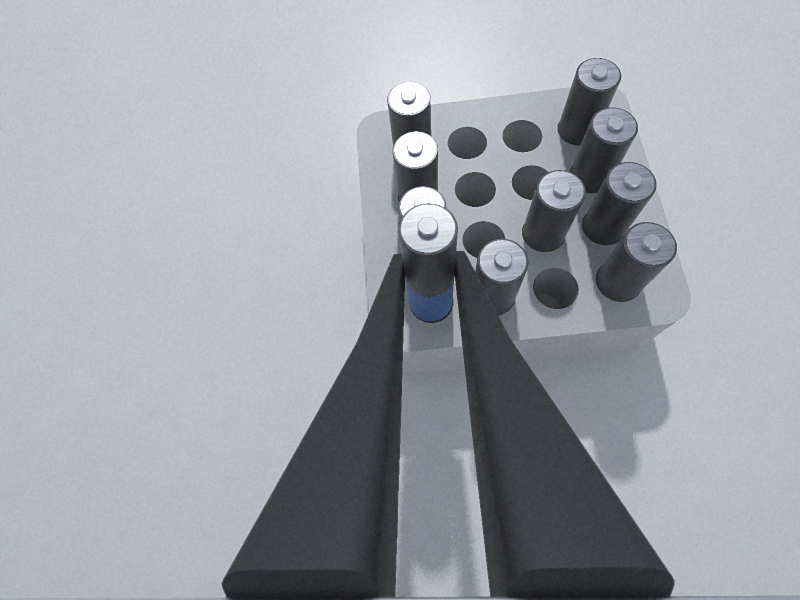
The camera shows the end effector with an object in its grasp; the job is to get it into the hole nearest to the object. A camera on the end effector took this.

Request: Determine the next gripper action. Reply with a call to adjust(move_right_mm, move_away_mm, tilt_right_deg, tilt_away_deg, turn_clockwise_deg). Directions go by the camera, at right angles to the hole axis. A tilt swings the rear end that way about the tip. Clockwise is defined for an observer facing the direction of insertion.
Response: adjust(0.2, -0.1, 0, 0, 0)
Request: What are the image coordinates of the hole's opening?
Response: (431, 301)
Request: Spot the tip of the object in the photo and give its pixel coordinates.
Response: (430, 301)
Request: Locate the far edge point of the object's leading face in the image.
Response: (429, 281)
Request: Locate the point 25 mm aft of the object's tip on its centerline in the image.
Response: (429, 270)
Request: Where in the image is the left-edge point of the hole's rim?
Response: (409, 302)
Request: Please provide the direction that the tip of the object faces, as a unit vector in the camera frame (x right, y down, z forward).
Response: [0.07, 0.35, 0.93]
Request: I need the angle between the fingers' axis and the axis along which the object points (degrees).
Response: 52
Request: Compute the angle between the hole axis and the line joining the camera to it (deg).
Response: 21
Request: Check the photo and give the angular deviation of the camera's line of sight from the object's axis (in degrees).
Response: 20
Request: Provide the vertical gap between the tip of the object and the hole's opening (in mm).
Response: 0
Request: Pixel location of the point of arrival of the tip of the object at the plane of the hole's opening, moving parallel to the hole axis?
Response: (430, 301)
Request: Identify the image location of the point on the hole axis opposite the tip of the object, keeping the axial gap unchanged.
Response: (431, 301)
